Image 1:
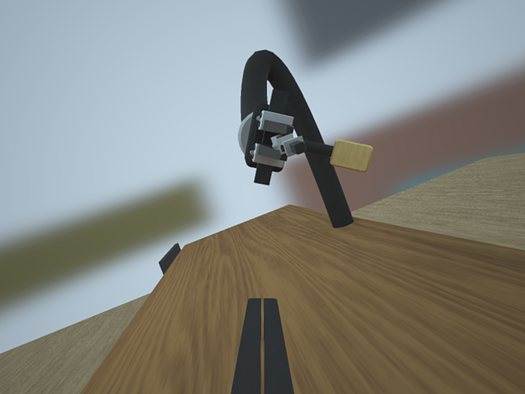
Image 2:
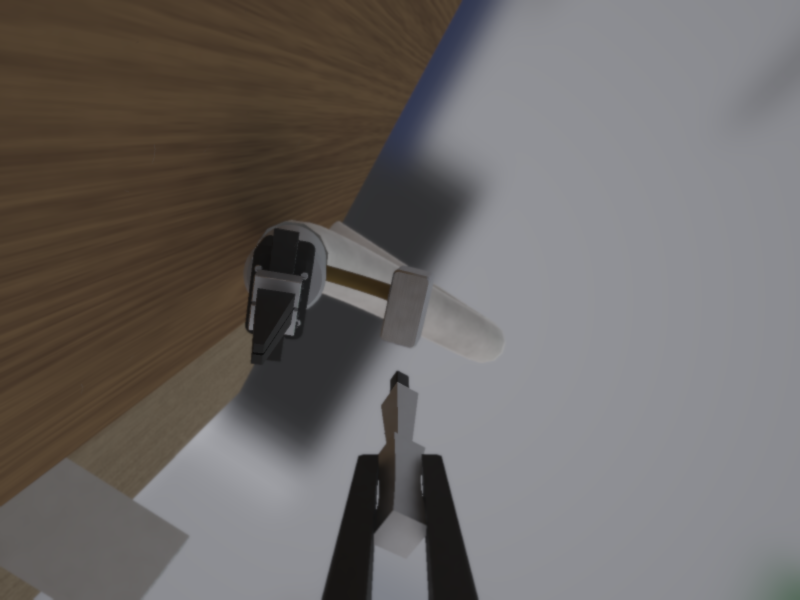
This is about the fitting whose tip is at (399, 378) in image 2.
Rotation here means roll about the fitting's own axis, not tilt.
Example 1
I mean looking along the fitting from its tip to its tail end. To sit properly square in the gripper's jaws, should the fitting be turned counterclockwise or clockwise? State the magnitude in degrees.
32 degrees clockwise
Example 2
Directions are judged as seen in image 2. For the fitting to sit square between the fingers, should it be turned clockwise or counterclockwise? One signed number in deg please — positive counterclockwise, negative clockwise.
32
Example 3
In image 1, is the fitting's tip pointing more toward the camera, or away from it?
Toward
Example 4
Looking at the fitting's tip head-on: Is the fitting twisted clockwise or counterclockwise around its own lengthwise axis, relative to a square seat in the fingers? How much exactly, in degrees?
32 degrees counterclockwise
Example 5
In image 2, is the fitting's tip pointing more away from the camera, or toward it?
Away
